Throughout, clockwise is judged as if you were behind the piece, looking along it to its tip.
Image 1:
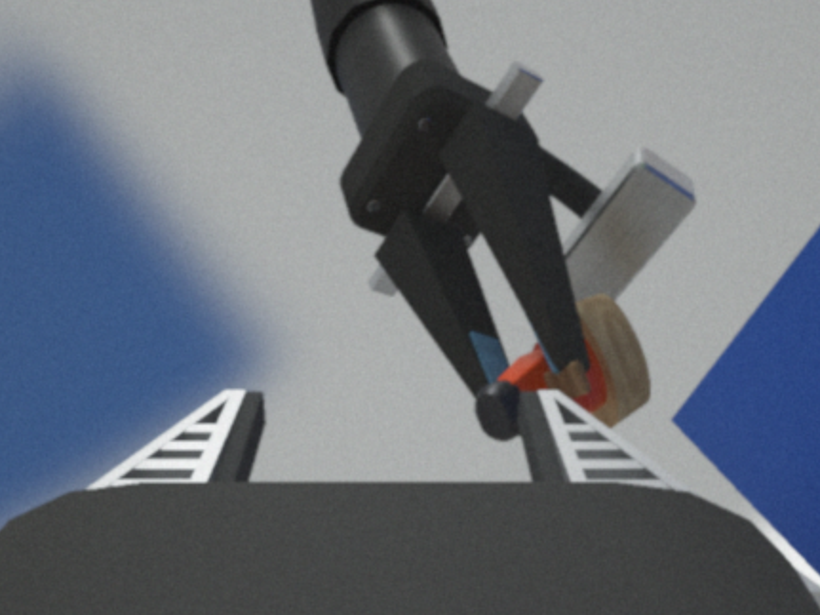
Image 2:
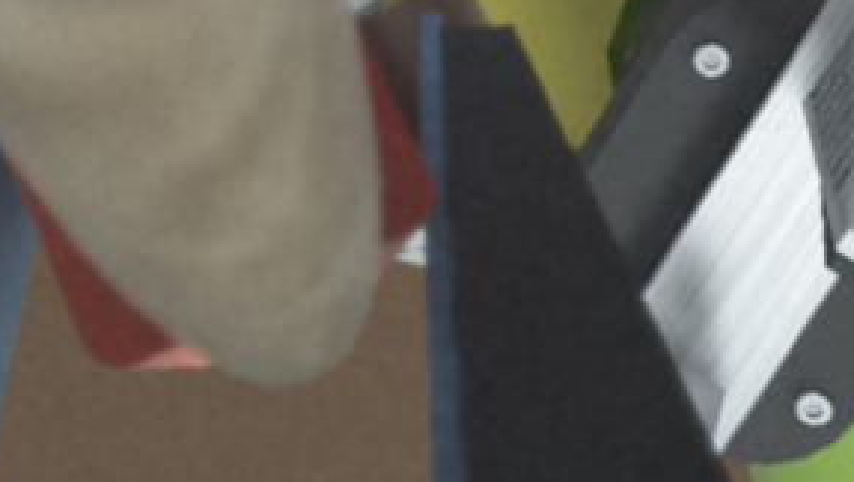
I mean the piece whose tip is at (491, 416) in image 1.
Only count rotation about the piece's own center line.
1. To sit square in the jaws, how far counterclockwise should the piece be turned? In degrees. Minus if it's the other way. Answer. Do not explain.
-24
